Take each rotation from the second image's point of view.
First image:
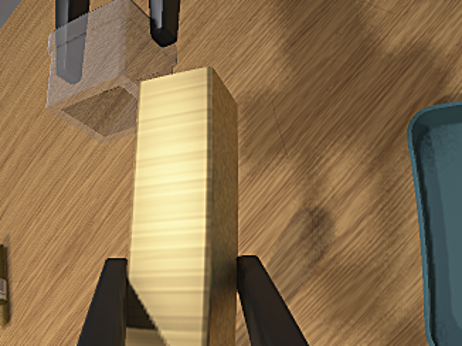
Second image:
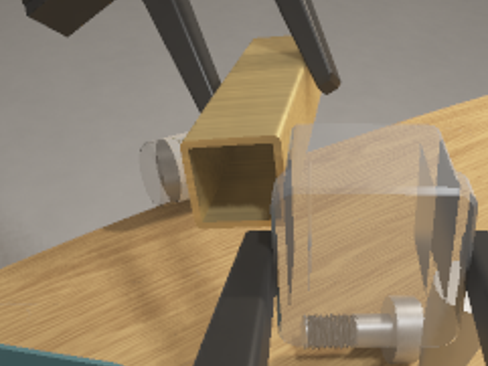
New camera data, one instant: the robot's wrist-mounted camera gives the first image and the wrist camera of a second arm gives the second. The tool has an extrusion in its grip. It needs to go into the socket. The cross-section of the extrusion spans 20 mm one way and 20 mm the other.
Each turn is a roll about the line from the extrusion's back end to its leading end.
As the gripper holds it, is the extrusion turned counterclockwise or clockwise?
clockwise
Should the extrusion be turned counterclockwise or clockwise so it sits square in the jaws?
counterclockwise
